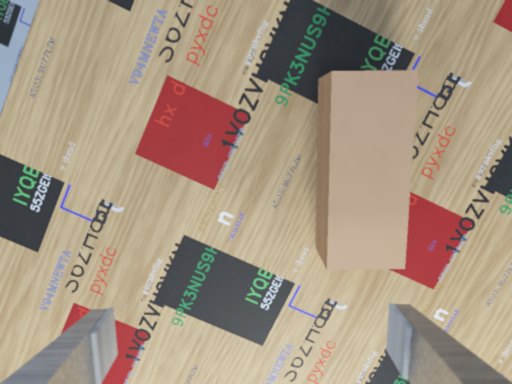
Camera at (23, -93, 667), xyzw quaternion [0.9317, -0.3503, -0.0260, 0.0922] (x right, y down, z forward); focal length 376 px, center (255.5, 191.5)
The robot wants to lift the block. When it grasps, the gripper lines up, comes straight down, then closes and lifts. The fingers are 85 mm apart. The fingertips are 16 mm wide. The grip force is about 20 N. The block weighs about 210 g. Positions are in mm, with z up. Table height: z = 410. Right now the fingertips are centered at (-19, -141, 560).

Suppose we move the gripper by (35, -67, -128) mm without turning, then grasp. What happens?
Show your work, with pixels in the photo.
Open fingertips: (292, 260) and (419, 259)
Their height above the table: 21 mm
Way in: clear.
The fingers overlap it by 20 mm from their tips.
Width at the pads: 47 mm
Once gripped, the pads press on it head-on.
Weight: about 210 g
Center of mass: (360, 170), 57 mm horizontally from the middle of where it's gripped
The pads can hold that.
Answer: It's held firmly, and lifts cleanly.

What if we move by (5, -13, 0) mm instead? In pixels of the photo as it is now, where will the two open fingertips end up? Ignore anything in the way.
(157, 349) and (424, 344)

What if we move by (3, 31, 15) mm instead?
(17, 273) and (346, 268)

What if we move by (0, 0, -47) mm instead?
(153, 271) and (348, 268)
